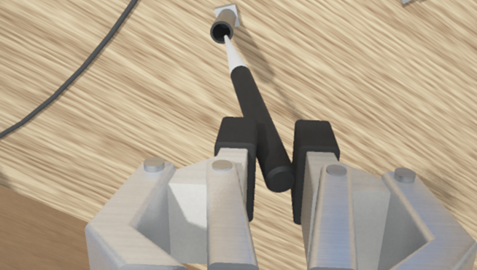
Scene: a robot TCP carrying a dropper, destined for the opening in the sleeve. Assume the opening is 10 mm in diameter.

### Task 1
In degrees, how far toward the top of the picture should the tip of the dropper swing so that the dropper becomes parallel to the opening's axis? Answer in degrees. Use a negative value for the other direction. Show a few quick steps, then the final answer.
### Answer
Tip at x=225, y=36
50 mm back along its center line: x=239, y=71
If it were straight, that would be at x=220, y=55
The difference has a component of 16.8 px toward the bottom of the picture
At about 2.25 px/mm, that's 16.8 / 2.25 = 7.5 mm
Its tail end leans asin(7.5 / 50) = 9° that way, so its tip points toward the top of the picture
=> -9
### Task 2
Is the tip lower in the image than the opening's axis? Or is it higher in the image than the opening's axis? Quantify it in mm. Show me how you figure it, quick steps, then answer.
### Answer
Tip at x=225, y=36, opening at x=221, y=32
Gap along the axis ≈ 2.0 mm
Pushed straight in, it lands at x=226, y=36
Its miss has a component of 3.7 px toward the bottom of the picture
Scale that way ≈ 1.83 px/mm
Offset = 3.7 / 1.83 = 2.0 mm
=> lower, 2.0 mm
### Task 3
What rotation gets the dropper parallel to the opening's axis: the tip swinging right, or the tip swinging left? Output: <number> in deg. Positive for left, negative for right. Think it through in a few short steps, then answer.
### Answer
Tip at x=225, y=36
50 mm back along its center line: x=239, y=71
If it were straight, that would be at x=220, y=55
The difference has a component of 18.5 px right
At about 2.3 px/mm, that's 18.5 / 2.3 = 8.0 mm
Its tail end leans asin(8.0 / 50) = 9° that way, so its tip points left
=> -9
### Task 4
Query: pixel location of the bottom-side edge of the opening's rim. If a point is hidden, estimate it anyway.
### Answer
x=221, y=41
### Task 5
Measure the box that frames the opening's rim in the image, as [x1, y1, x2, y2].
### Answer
[212, 23, 230, 41]
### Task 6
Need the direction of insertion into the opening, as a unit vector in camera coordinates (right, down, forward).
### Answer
[-0.03, -0.33, 0.94]
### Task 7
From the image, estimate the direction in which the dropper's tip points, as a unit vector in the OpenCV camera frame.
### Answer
[-0.19, -0.46, 0.87]
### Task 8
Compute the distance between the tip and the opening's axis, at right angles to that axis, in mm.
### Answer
3.2 mm
